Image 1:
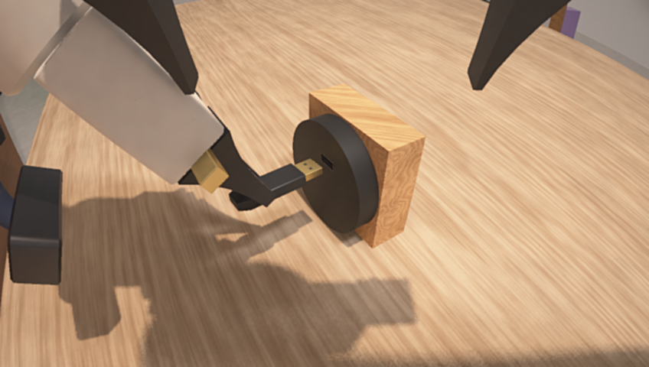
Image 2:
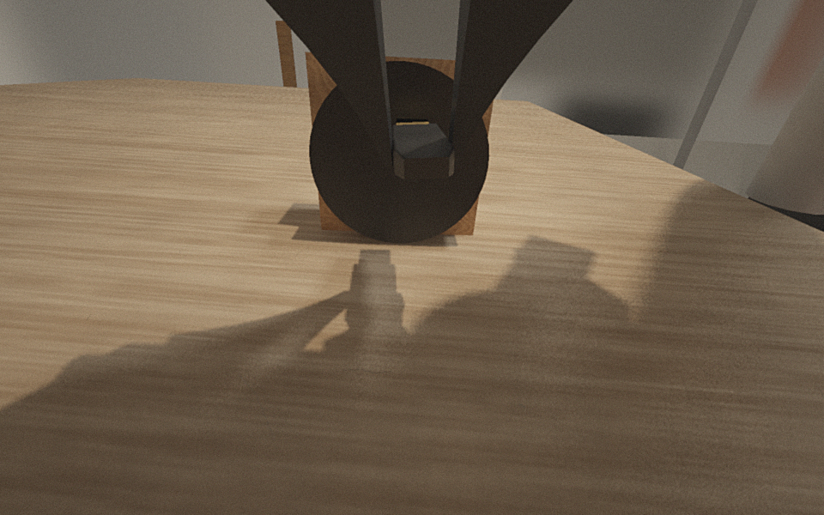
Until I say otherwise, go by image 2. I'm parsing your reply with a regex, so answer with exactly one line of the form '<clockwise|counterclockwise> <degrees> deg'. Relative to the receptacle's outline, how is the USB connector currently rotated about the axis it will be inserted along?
counterclockwise 4 deg
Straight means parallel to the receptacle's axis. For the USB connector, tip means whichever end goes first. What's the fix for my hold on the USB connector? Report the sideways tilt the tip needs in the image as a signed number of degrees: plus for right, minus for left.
3°
